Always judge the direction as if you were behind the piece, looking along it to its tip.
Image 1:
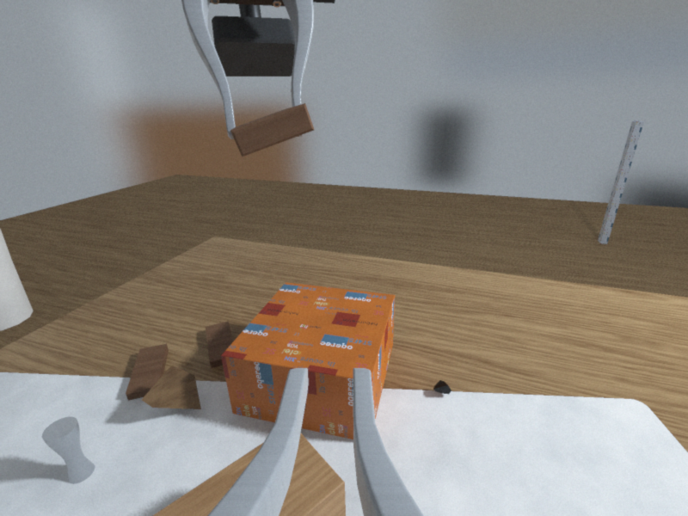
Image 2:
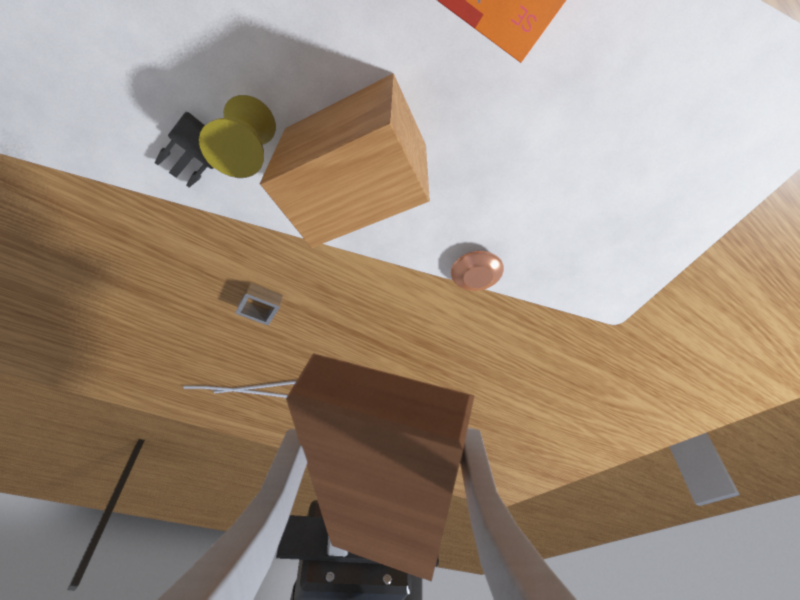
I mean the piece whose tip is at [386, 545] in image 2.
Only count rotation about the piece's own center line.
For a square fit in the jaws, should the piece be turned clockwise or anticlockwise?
anticlockwise
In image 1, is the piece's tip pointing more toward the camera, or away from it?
toward
